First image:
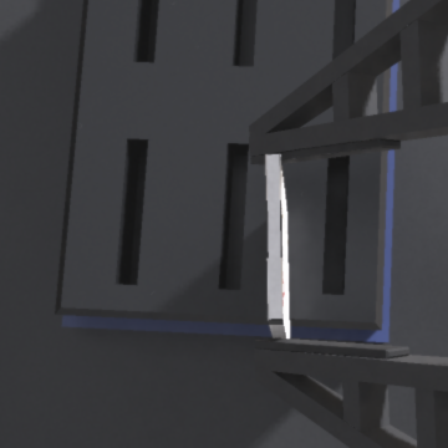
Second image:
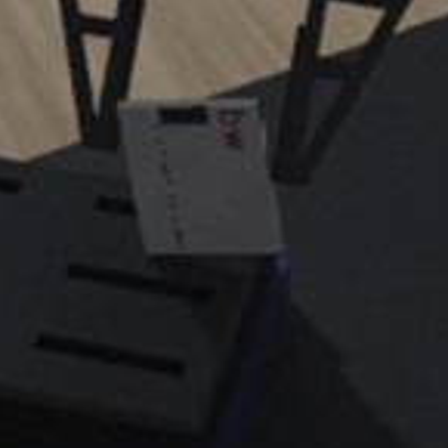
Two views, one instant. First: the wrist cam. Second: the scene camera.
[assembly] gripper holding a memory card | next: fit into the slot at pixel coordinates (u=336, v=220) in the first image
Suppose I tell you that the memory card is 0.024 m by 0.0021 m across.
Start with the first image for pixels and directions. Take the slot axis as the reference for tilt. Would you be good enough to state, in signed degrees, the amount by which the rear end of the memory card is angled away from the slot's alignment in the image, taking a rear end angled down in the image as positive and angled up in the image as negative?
-9°
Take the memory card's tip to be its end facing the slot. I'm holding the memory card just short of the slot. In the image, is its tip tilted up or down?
Down
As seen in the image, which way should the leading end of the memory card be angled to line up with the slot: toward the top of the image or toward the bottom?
top
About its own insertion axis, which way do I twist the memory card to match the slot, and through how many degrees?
Clockwise, through 4 degrees.
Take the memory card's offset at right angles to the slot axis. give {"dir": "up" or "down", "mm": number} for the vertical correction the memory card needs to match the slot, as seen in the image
{"dir": "up", "mm": 11}
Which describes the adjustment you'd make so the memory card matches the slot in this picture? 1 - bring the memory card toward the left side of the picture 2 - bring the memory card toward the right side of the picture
2
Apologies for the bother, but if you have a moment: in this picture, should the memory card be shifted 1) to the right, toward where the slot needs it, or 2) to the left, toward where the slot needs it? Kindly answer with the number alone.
1
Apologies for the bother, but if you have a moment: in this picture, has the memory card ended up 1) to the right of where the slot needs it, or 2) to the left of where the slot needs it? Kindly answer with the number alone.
2
